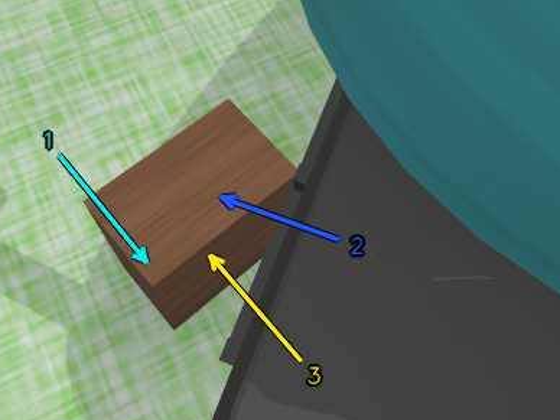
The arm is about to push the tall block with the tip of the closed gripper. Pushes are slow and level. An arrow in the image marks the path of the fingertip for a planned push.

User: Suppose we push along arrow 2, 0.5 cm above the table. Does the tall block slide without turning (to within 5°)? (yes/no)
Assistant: no
